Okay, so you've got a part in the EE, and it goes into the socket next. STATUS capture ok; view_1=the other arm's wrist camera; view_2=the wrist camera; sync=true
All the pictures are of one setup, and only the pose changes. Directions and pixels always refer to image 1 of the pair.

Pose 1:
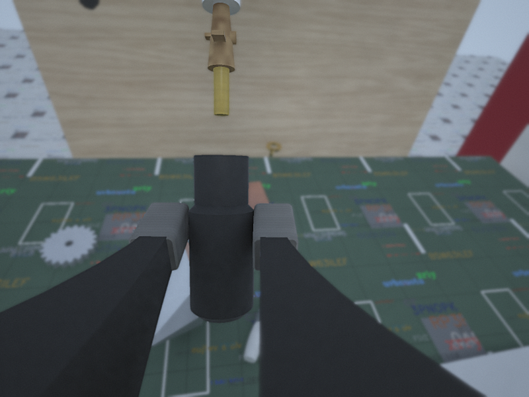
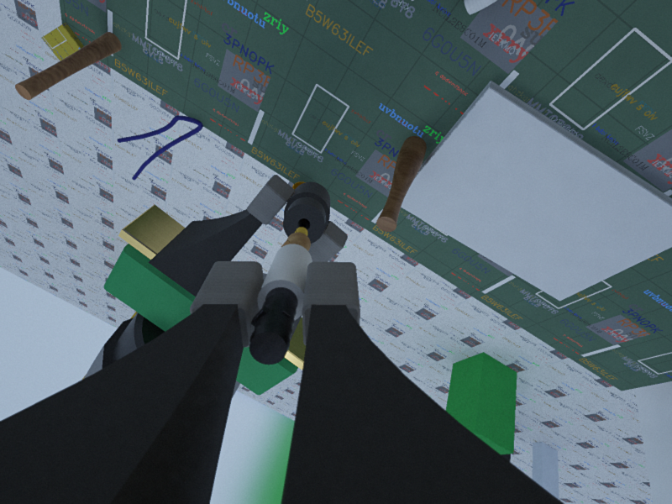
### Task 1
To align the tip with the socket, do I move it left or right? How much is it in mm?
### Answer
0 mm

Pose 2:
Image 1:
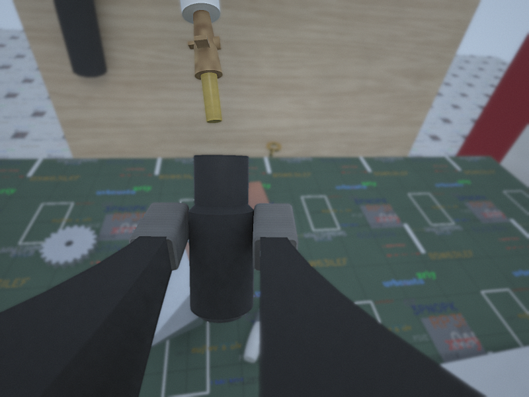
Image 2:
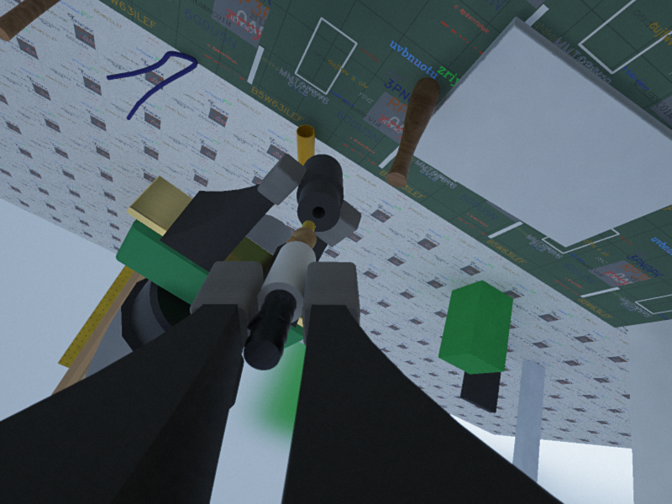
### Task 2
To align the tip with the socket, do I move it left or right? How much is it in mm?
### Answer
2 mm right

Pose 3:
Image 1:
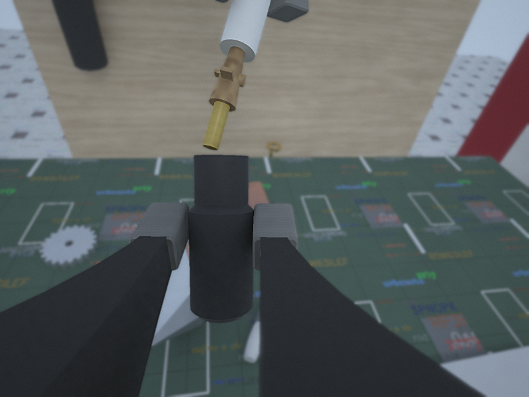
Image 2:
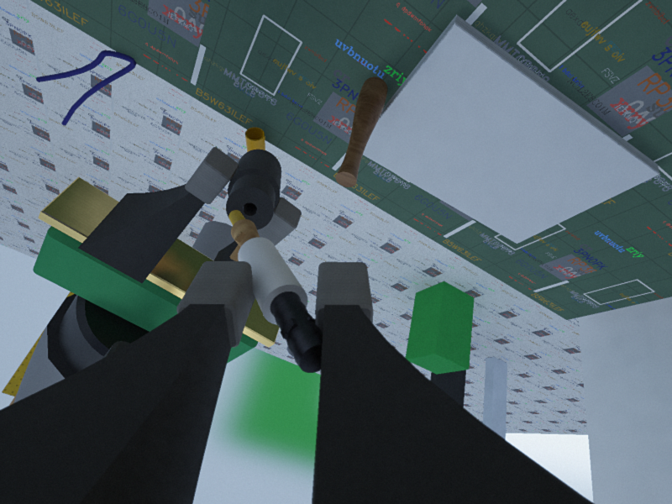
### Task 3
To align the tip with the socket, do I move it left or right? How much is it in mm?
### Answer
3 mm right

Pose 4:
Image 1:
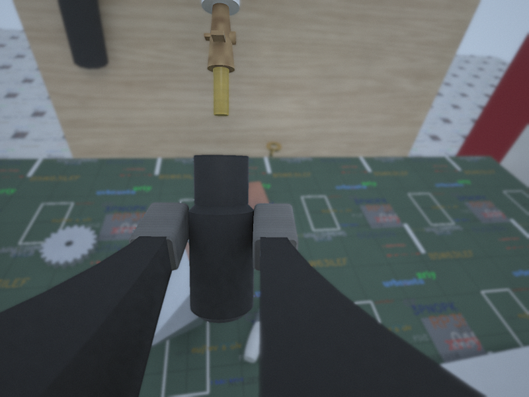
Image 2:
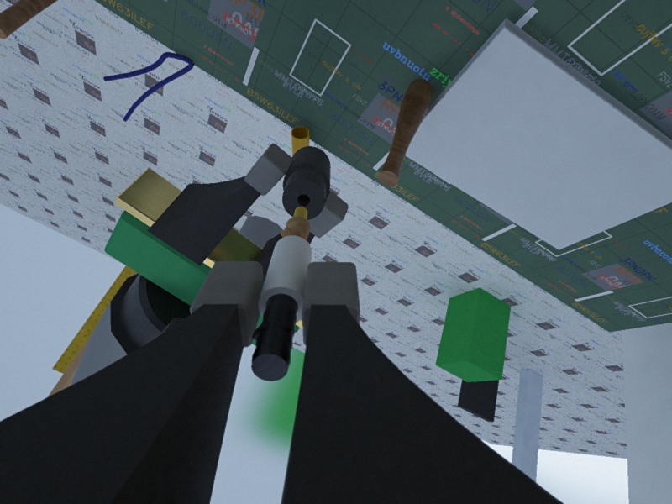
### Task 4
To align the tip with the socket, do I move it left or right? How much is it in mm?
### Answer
0 mm
